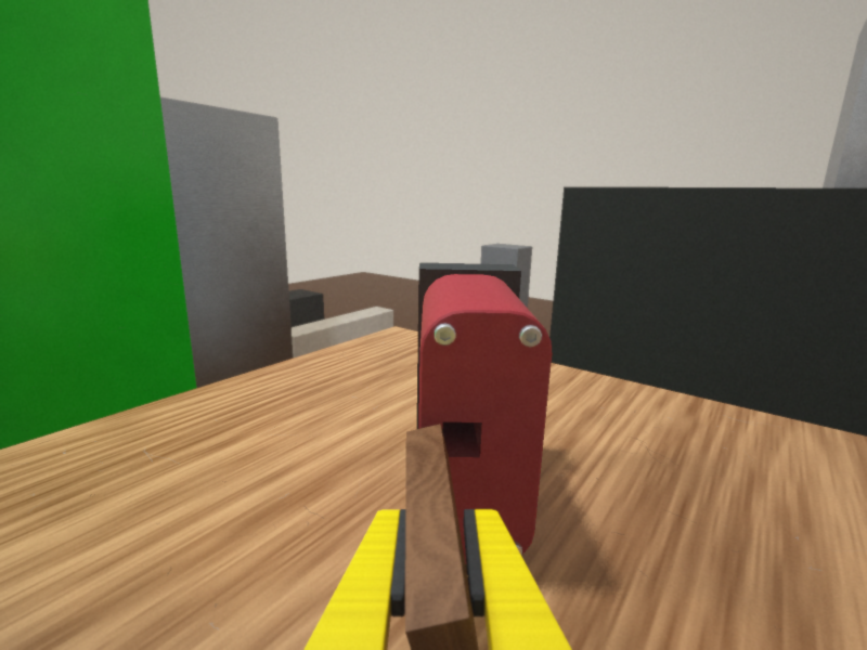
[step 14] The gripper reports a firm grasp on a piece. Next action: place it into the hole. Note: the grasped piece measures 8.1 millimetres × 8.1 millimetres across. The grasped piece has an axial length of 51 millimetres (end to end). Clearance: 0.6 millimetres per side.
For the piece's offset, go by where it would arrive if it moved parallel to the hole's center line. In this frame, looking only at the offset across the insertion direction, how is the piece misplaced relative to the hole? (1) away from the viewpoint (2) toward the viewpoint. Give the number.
2
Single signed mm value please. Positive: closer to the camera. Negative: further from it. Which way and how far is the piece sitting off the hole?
1
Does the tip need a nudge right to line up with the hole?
yes
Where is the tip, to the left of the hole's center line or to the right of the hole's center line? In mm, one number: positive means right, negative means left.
-8
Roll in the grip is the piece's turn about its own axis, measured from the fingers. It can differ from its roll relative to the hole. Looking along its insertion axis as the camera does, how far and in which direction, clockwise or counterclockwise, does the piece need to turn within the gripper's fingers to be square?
It needs to turn 12° clockwise in the fingers.
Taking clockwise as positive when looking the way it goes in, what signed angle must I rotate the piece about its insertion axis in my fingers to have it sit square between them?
12°
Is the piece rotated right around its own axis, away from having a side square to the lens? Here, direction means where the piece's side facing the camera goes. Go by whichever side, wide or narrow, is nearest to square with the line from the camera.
no
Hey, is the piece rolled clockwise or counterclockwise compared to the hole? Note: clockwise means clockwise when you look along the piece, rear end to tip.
counterclockwise
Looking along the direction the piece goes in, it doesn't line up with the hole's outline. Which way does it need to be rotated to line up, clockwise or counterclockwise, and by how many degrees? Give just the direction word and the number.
clockwise 14
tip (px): (427, 443)
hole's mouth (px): (461, 439)
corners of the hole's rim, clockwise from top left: (442, 421), (482, 422), (480, 457), (441, 456)
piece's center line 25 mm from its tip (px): (433, 514)
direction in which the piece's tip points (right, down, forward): [-0.06, -0.27, 0.96]
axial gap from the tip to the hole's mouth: 2 mm
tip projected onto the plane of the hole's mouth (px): (427, 438)
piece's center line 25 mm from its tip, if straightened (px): (426, 514)
